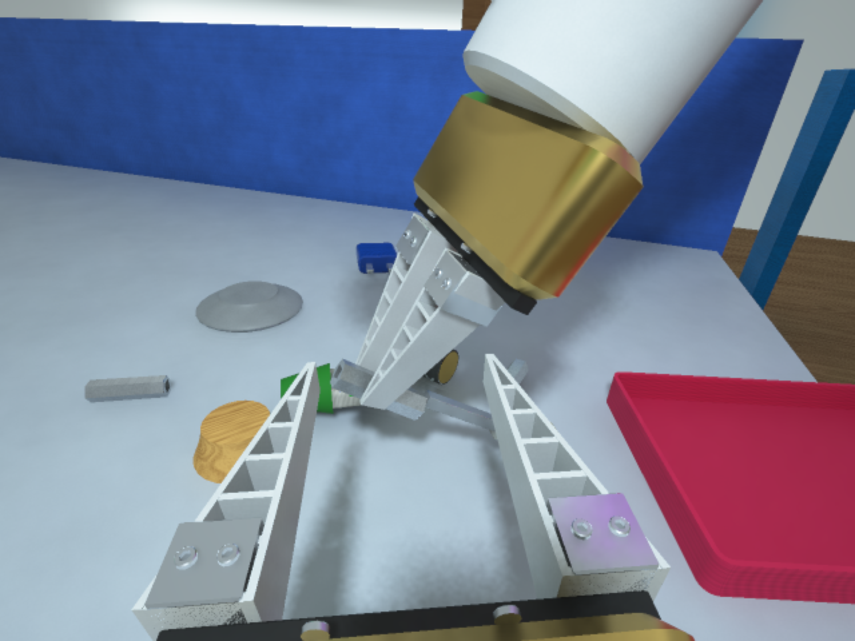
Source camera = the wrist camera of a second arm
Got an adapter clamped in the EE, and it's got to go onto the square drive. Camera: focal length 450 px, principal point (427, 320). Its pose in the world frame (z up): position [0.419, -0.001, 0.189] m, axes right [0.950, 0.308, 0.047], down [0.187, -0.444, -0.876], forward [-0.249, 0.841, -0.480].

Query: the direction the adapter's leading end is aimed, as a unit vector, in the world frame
[0.76, 0.40, -0.51]

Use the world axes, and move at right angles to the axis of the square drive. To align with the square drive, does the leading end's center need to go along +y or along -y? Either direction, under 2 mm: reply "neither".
+y

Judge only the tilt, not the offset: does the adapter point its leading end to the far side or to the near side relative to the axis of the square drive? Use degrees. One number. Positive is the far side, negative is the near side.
-4

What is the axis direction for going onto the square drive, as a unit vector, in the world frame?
[0.71, 0.48, -0.51]

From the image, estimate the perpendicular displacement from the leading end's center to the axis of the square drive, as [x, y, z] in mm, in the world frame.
[0.6, 2.9, 3.5]

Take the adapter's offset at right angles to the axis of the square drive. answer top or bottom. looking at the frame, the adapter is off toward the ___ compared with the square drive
bottom

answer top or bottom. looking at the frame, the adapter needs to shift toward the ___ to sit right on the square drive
top

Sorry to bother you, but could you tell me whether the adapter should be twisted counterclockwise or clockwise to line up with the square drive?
Clockwise

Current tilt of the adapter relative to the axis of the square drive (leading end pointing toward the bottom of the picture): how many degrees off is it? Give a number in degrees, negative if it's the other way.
3

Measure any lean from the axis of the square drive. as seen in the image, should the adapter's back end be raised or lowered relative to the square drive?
it should be lowered.
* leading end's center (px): (419, 406)
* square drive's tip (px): (425, 398)
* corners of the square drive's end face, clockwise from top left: (426, 389), (430, 397), (423, 407), (419, 399)
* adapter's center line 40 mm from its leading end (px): (345, 376)
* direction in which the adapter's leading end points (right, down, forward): [0.82, 0.41, 0.40]
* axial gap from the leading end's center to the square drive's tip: 0.001 m
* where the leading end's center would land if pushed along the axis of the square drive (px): (421, 407)
